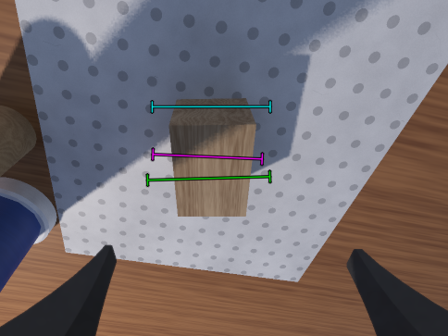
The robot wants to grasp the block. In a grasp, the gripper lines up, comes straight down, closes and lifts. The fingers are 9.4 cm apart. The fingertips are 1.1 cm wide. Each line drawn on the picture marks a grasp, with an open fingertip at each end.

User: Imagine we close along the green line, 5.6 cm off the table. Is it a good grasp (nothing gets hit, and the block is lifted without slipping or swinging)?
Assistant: No.
